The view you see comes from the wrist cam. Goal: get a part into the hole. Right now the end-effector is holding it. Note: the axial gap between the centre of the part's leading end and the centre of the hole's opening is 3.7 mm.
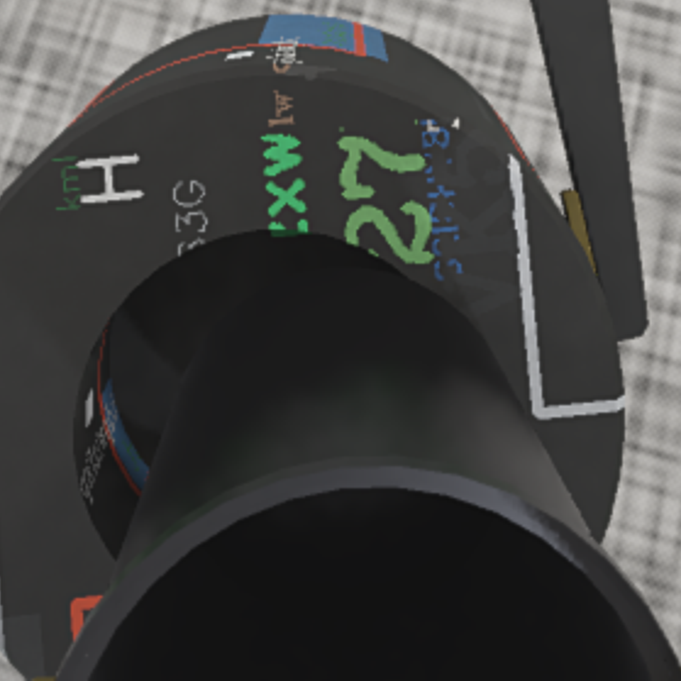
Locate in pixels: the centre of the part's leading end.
x=343, y=444

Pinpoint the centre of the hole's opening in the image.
x=276, y=433

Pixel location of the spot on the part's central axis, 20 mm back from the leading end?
x=348, y=516

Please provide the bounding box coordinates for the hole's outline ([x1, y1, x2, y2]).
[73, 229, 477, 638]

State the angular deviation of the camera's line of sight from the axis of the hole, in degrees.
23 degrees

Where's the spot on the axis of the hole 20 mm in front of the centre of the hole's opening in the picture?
x=268, y=505

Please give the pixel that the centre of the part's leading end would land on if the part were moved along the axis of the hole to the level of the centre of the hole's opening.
x=343, y=431

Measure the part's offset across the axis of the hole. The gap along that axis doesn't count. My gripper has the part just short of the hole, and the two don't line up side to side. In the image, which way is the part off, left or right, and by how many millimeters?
Right, 8.9 mm

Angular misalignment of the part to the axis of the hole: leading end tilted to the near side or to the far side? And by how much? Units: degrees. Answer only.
far side, 1 degree

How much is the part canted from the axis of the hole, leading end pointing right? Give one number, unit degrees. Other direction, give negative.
-2

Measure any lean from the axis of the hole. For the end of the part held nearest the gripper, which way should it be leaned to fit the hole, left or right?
left
